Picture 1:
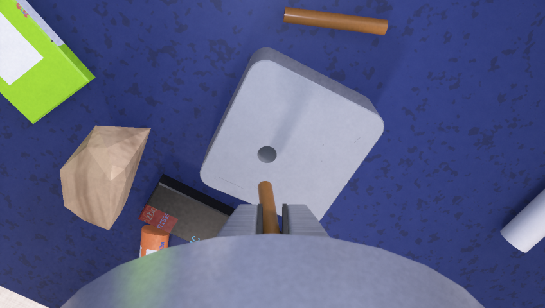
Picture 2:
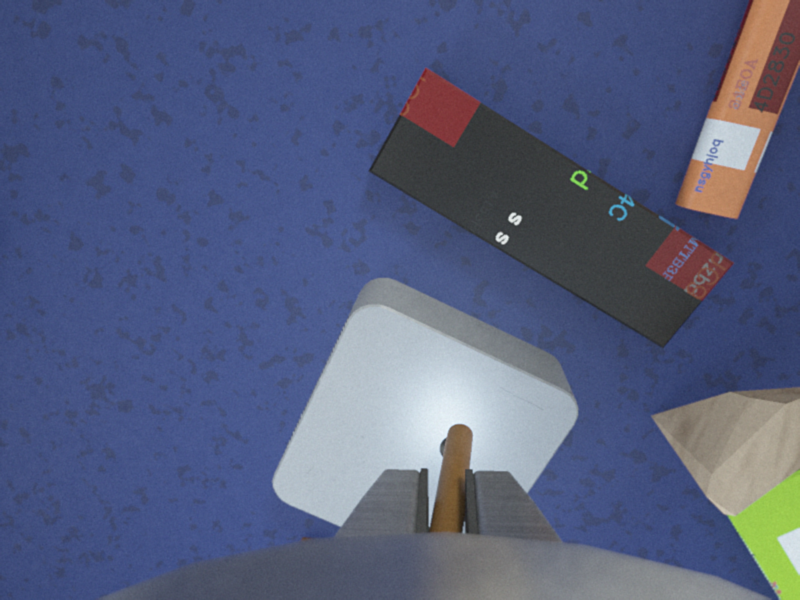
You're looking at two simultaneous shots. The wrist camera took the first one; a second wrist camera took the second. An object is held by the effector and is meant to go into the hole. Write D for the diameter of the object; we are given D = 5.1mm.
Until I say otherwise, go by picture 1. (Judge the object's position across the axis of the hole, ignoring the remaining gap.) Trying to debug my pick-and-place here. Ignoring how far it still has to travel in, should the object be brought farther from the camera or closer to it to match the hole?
Closer
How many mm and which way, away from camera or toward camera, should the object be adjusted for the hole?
8.5 mm toward the camera.
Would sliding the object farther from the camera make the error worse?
Yes
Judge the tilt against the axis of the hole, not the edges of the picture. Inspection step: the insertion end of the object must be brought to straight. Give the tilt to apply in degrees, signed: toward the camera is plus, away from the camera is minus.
-2°
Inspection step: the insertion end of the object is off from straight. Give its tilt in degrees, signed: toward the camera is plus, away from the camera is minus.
2°
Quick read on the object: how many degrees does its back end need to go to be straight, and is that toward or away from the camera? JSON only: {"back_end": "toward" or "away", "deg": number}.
{"back_end": "toward", "deg": 2}
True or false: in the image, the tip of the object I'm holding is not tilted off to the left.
False
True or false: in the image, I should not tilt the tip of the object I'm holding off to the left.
True
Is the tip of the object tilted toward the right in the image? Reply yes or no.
no
